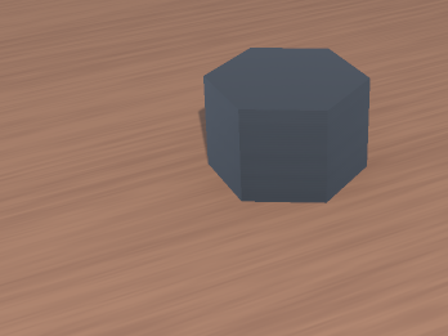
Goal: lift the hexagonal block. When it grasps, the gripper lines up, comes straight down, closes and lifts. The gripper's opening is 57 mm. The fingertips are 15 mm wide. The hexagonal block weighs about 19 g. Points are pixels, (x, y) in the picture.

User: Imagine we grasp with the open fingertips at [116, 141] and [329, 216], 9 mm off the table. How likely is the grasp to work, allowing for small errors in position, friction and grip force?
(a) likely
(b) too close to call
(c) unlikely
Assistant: c
